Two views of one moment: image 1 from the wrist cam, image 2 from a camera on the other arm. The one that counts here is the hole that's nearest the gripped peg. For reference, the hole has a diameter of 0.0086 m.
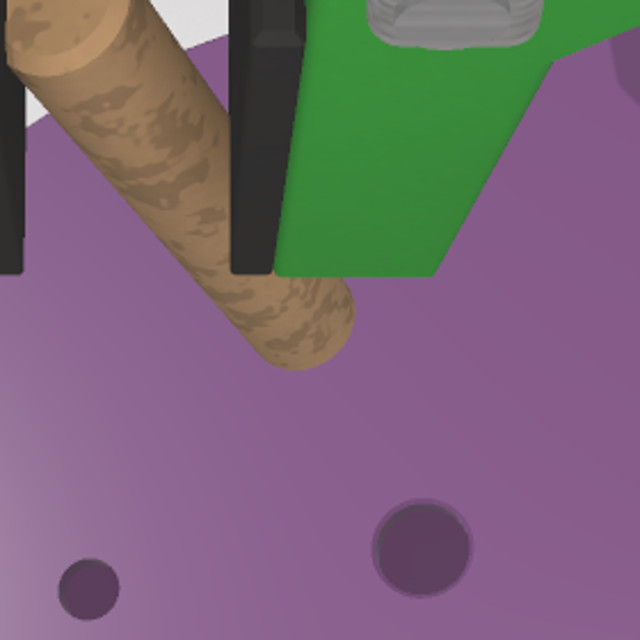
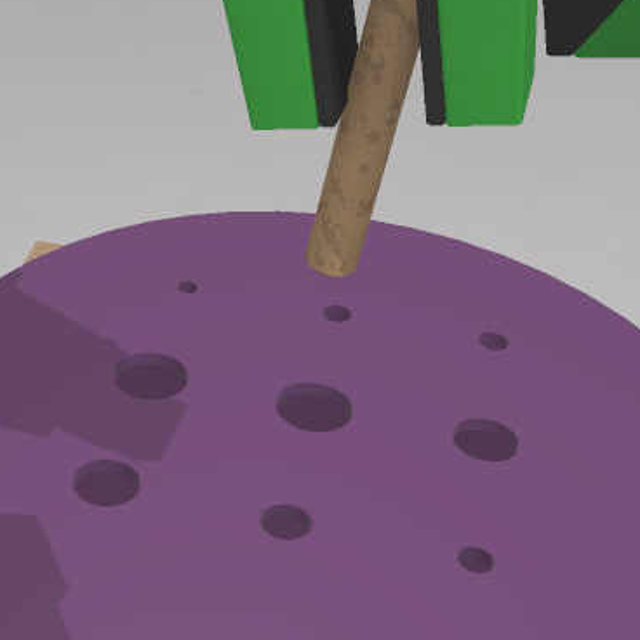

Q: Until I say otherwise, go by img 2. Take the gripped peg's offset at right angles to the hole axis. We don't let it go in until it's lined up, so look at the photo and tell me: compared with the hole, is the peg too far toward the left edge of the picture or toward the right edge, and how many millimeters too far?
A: Toward the right edge, 1.7 mm
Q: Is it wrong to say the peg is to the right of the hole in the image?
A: No
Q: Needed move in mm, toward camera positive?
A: -3.9 mm
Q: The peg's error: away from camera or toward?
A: Toward the camera.
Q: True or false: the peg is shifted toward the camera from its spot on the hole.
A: True
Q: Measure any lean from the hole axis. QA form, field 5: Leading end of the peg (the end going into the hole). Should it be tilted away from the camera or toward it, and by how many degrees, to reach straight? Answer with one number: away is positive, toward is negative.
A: -3°
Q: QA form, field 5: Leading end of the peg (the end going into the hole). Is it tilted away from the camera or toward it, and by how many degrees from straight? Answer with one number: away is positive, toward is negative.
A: 3°
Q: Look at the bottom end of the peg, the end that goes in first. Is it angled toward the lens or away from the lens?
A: away
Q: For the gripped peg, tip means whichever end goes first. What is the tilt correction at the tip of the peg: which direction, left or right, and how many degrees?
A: Right, 6°
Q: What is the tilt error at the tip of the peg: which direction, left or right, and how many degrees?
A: Left, 6°
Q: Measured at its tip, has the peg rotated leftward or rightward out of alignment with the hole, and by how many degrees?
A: Leftward, 6°
